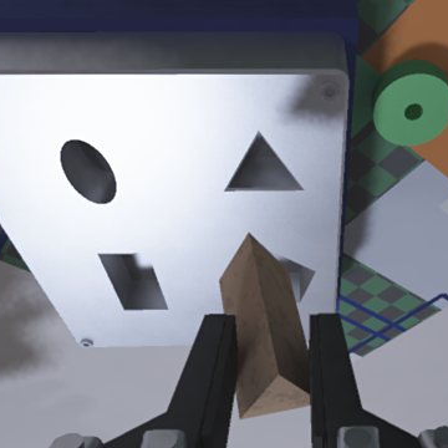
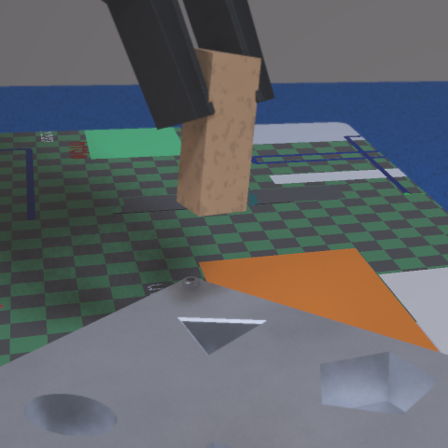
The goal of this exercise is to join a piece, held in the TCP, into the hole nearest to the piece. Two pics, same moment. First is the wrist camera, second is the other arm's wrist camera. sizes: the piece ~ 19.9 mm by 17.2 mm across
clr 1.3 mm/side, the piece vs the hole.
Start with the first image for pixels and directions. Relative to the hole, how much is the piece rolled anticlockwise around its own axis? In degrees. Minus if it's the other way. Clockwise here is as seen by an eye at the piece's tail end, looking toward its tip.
-1
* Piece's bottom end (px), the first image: x=252, y=261
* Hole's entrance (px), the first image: x=262, y=172
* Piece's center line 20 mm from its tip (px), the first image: x=263, y=318
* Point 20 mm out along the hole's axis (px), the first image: x=260, y=214
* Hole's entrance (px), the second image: x=217, y=330
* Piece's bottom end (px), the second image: x=207, y=209
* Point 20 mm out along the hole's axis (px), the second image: x=215, y=270
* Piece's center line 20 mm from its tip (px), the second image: x=213, y=139
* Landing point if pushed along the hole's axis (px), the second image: x=213, y=331
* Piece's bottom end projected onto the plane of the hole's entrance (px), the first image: x=258, y=170
